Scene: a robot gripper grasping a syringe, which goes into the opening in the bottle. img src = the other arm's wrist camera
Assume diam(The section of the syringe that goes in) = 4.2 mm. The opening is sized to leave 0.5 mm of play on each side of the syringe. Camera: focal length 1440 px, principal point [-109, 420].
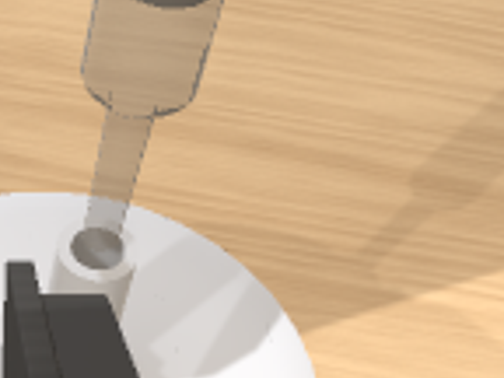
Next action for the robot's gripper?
It's lined up and straight, so guide it straight in.
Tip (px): [100, 238]
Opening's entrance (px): [97, 248]
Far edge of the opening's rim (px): [102, 228]
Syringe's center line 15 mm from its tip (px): [126, 128]
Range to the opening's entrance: 14.3 cm
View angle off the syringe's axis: 40°
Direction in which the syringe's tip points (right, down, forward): [-0.03, 0.53, 0.85]
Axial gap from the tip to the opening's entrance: 1.6 mm
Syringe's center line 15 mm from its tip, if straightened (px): [126, 128]
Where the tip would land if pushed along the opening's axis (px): [97, 248]
